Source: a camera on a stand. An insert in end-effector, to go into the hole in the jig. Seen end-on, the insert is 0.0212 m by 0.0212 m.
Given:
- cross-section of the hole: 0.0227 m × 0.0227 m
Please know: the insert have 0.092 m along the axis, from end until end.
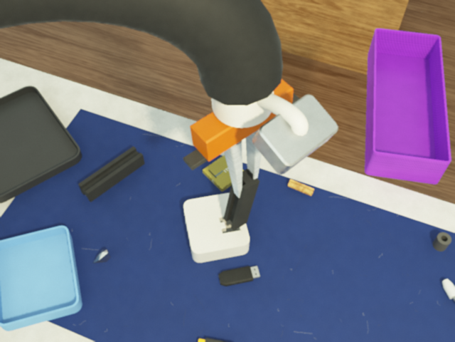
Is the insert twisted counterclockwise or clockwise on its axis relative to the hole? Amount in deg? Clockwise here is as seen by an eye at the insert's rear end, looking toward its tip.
26 degrees counterclockwise
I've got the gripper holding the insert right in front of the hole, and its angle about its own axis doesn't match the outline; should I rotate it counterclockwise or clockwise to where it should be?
Rotate it 26° clockwise.
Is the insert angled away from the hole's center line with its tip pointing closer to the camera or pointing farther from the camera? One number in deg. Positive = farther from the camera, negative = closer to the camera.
-1
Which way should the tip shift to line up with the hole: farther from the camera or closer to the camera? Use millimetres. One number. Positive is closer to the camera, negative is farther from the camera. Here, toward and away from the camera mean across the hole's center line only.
2
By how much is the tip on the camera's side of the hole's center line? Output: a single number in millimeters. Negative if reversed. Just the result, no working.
-2
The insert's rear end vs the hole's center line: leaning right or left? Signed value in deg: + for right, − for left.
7
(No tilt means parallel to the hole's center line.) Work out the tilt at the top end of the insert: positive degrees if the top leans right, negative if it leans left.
+7°
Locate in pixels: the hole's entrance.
(229, 223)
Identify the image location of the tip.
(235, 220)
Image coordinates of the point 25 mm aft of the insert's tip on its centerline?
(238, 210)
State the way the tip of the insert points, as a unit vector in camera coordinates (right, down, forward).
[-0.13, 0.58, 0.80]
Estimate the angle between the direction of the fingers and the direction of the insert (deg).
10
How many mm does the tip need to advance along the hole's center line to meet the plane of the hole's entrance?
Hard to tell from this far: probably 0 to 63 mm. A closer look would settle it.
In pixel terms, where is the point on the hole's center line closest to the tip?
(229, 221)
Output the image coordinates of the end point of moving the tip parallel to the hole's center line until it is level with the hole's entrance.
(235, 222)
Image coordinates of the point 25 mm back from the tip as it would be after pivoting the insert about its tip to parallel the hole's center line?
(235, 210)
